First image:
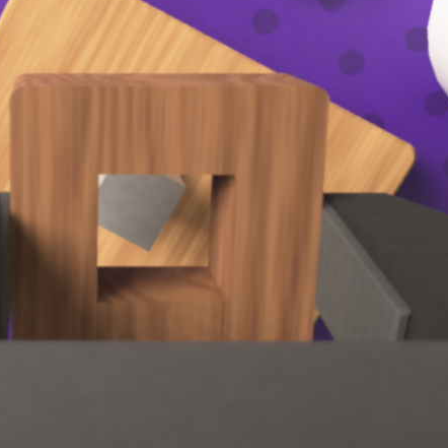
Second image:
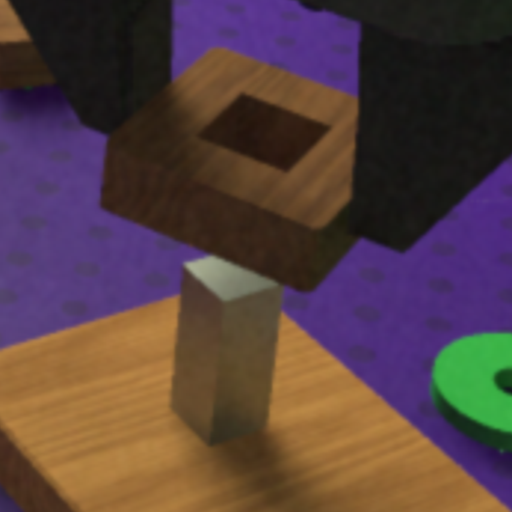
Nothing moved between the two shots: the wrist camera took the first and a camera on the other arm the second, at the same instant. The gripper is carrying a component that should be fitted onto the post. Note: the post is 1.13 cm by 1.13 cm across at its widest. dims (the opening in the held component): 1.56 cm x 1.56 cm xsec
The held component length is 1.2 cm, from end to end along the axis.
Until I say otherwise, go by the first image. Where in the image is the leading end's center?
(150, 209)

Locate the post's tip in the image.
(134, 202)

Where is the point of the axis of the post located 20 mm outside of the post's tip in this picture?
(146, 243)

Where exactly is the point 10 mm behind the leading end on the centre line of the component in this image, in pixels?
(162, 235)

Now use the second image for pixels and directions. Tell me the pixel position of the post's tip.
(233, 273)

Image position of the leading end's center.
(255, 195)

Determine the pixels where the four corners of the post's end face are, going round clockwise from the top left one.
(182, 264), (242, 246), (284, 282), (224, 301)

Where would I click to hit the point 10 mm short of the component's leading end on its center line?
(263, 140)

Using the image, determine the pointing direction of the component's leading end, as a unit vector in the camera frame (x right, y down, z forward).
[-0.09, 0.88, 0.47]

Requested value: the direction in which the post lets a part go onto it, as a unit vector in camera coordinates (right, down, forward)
[-0.07, 0.91, 0.42]

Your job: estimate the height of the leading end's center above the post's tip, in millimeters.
13.2

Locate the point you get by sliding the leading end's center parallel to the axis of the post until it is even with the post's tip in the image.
(247, 268)

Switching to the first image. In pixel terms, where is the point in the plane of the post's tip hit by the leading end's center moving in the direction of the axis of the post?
(142, 186)

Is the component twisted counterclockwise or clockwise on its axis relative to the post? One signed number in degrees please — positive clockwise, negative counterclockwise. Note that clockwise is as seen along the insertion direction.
-28

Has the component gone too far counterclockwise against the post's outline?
Yes

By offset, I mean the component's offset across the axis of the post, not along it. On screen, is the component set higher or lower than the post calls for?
higher

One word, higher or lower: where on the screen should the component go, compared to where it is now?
lower

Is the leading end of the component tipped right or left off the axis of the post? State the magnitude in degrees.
3 degrees left

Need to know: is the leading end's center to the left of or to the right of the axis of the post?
right

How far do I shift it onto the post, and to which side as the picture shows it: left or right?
1.2 mm to the left

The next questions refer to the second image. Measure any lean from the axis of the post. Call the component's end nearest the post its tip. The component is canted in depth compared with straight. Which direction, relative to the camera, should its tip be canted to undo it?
Toward the camera

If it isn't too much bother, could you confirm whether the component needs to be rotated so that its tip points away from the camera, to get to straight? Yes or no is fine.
No
